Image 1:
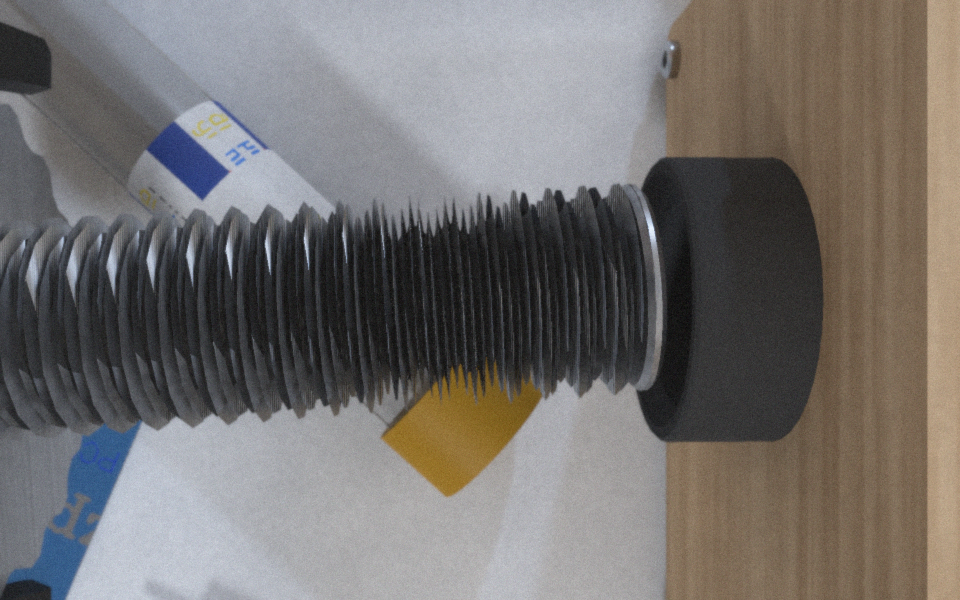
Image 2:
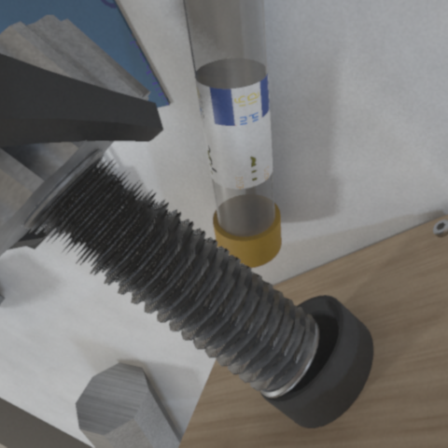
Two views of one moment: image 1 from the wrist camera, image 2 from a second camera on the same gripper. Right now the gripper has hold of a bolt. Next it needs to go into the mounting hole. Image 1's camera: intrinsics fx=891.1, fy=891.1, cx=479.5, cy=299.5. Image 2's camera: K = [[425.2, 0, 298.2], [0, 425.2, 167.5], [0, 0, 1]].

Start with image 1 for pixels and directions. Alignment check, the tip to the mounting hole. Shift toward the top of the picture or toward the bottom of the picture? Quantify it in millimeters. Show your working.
Tip at (641, 286), mounting hole at (656, 299)
Gap along the axis ≈ 2.6 mm
Pushed straight in, it lands at (669, 286)
Its miss has a component of 12.8 px toward the top of the picture
Scale that way ≈ 10.39 px/mm
Offset = 12.8 / 10.39 = 1.2 mm
So: 1.2 mm down

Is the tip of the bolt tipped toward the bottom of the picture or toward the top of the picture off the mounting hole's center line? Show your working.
Tip at (641, 286)
50 mm back along its center line: (97, 324)
If it were straight, that would be at (96, 286)
The difference has a component of 38.2 px toward the bottom of the picture
At about 11.01 px/mm, that's 38.2 / 11.01 = 3.5 mm
Its back end leans asin(3.5 / 50) = 4° that way, so its tip points toward the top of the picture
So: Up

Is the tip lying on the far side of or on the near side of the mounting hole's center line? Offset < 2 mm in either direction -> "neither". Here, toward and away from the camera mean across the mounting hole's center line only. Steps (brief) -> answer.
Image 1: tip at (641, 286), mounting hole at (656, 299)
Image 2: tip at (290, 356), mounting hole at (299, 344)
Let g be the gap along the axis, d the offset away from image 1's camera, and s the offset downward in image 1
s ≈ -1.2 mm
In image 1 it looks 1.4 mm out along the axis: 0.97 g + 0.24 d = 1.4
In image 2 it looks 3.2 mm across the axis (down is positive): -0.81 d + 0.58 s = 3.2
Solving: g = 2.6 mm, d = -4.8 mm
So: Near side
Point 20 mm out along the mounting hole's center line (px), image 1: (454, 299)
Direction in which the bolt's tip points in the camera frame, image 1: [1.00, -0.07, 0.05]
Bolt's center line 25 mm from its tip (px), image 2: (205, 292)
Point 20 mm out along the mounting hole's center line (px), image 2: (240, 294)
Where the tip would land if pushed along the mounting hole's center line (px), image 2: (297, 362)
